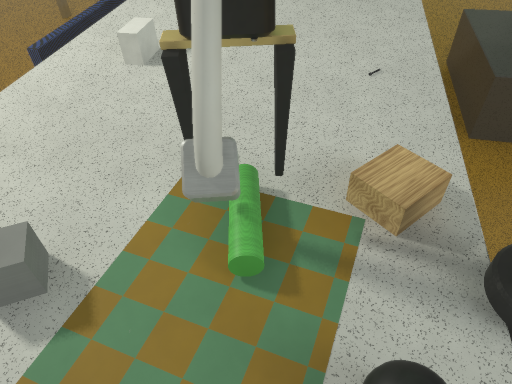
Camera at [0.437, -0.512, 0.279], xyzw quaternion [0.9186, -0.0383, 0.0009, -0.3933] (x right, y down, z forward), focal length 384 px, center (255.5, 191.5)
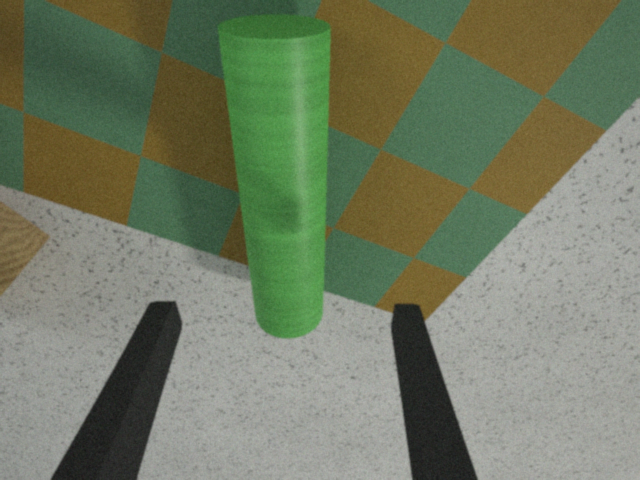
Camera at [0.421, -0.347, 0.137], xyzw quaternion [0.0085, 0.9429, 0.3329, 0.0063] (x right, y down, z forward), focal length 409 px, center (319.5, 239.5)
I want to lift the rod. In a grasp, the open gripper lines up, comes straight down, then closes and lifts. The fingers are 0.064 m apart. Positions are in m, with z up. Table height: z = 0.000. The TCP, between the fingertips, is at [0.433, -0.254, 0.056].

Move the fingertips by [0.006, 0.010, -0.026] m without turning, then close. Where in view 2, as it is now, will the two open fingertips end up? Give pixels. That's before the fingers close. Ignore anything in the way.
[190, 275] and [365, 276]

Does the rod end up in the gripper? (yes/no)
no

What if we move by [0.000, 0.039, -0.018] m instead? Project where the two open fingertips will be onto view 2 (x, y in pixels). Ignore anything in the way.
[215, 342] and [377, 343]

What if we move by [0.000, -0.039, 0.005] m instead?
[133, 217] and [410, 220]
